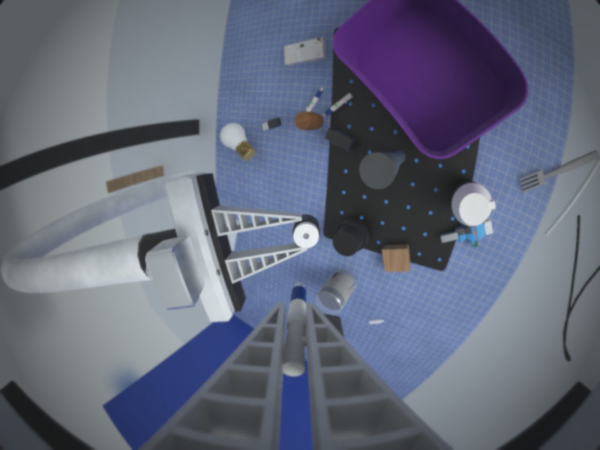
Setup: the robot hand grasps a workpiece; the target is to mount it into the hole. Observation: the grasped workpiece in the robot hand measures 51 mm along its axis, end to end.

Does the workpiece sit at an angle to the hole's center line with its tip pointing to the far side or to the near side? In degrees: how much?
0 degrees

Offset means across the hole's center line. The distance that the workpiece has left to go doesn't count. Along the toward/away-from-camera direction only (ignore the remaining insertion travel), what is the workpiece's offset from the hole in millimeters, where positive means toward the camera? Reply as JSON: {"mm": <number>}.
{"mm": -3}

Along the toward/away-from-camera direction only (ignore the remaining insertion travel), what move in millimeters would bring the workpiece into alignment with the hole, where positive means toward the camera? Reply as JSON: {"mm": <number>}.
{"mm": 3}

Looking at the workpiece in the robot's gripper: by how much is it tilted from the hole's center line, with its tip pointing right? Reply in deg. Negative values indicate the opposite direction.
0
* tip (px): (299, 286)
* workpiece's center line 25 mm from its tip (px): (296, 318)
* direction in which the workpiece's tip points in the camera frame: [0.04, -0.26, 0.96]
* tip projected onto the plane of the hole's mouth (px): (302, 240)
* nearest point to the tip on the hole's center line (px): (304, 280)
